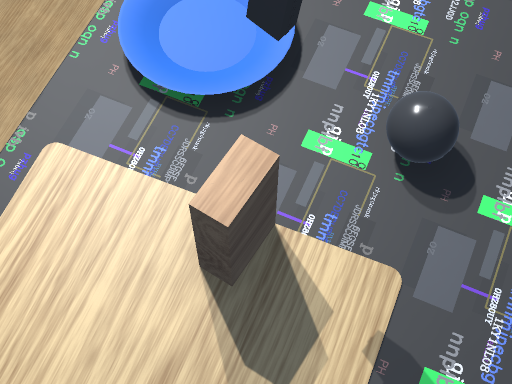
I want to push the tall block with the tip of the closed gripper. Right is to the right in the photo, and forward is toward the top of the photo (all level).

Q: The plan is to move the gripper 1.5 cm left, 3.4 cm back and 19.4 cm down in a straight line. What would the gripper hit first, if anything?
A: The tall block
